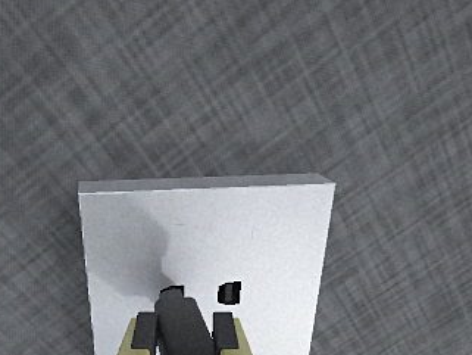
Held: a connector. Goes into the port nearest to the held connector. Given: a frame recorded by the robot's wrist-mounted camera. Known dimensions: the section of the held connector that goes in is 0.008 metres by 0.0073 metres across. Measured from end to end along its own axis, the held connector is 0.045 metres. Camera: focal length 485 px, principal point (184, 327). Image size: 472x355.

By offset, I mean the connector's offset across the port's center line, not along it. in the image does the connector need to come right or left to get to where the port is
right
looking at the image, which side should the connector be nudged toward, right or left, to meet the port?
right
